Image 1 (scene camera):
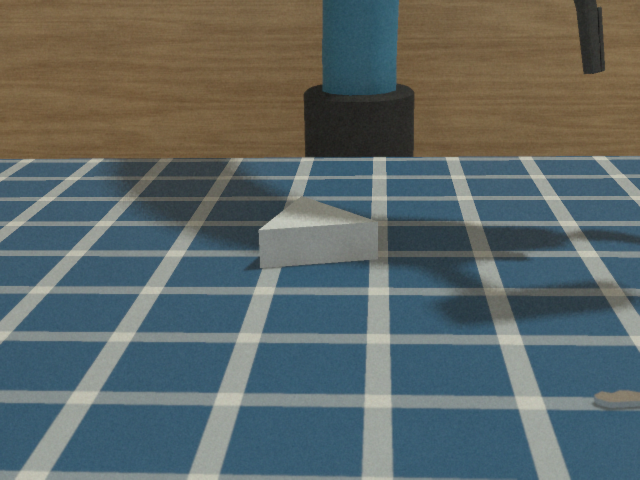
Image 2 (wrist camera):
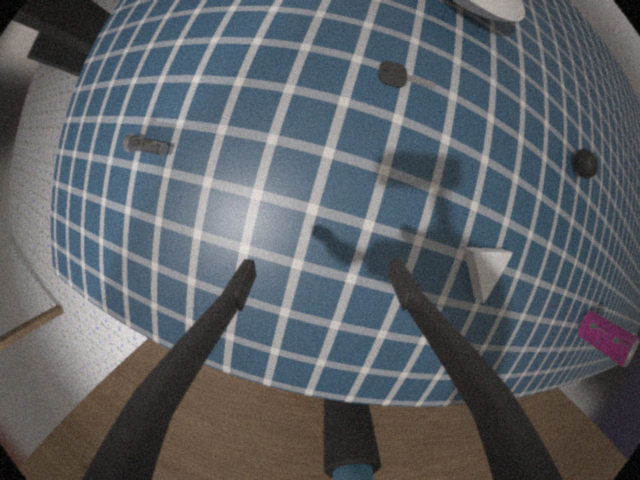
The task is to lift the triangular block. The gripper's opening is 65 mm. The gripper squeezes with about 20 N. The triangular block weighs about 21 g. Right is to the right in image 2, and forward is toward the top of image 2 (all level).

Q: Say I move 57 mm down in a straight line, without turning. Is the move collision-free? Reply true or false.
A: true
